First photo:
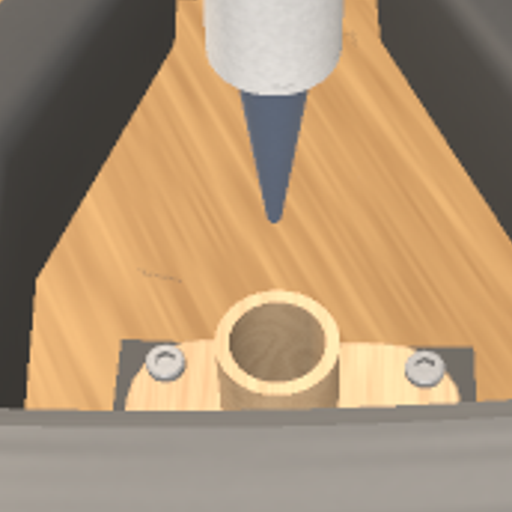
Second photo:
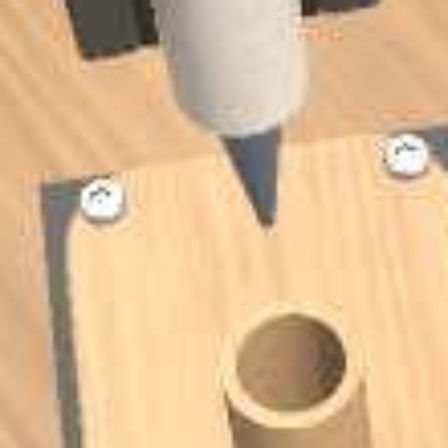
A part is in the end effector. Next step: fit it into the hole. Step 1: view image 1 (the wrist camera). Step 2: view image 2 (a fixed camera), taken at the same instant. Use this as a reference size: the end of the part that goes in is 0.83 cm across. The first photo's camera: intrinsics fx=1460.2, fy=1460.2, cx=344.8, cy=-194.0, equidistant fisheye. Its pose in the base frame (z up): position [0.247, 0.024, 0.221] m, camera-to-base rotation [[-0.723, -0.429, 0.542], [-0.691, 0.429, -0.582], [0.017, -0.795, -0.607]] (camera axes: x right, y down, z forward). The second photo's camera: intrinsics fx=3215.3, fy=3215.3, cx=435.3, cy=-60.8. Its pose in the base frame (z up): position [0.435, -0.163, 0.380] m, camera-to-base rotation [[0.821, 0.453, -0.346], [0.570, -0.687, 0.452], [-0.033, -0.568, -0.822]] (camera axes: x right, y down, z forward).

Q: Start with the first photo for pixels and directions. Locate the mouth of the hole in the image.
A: (277, 341)
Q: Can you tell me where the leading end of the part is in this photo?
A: (274, 217)
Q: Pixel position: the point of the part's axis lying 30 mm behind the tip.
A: (273, 32)
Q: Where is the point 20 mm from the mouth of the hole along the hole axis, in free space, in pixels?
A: (274, 253)
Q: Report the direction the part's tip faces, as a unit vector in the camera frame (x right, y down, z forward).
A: [-0.03, 0.80, 0.61]
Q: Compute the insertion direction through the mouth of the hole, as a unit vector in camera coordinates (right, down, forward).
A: [-0.02, 0.79, 0.61]
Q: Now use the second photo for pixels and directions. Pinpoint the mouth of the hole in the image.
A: (290, 363)
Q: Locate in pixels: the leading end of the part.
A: (267, 221)
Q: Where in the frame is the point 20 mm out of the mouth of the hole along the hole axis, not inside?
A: (277, 276)
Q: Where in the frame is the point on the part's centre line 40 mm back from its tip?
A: (228, 11)
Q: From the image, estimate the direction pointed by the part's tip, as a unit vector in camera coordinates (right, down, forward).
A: [0.05, 0.56, 0.82]
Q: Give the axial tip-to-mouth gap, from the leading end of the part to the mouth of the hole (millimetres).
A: 29 mm
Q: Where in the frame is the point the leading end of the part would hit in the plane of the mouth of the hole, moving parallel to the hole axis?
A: (287, 351)
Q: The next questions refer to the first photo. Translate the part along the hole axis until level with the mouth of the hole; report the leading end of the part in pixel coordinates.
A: (278, 351)
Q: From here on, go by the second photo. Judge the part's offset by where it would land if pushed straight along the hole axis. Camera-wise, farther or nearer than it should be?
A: Farther
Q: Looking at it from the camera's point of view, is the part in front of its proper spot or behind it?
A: behind
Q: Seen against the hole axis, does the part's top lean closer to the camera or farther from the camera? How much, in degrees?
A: 0°
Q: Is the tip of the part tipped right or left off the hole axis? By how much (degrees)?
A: right, 1°
